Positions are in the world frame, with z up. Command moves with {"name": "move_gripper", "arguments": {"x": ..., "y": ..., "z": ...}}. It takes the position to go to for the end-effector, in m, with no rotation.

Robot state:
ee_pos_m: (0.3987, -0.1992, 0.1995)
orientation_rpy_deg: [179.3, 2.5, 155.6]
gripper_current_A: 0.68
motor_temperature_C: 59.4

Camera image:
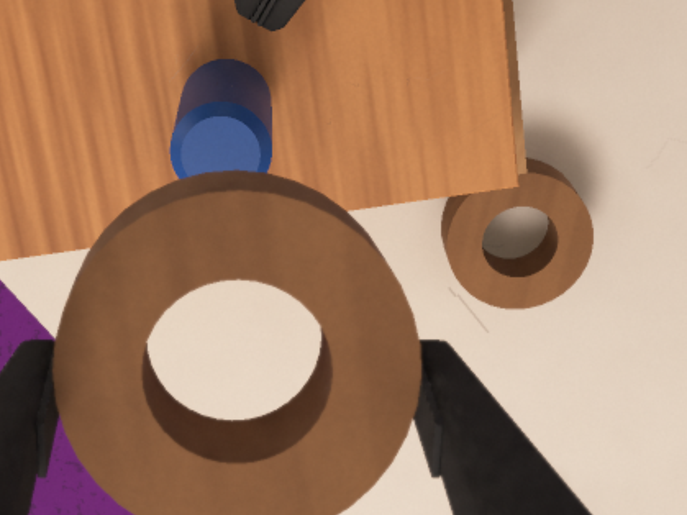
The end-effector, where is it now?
(0.3987, -0.1992, 0.1995)
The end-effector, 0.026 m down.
{"name": "move_gripper", "arguments": {"x": 0.3987, "y": -0.1992, "z": 0.1735}}
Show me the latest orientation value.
[179.3, 2.5, 155.6]
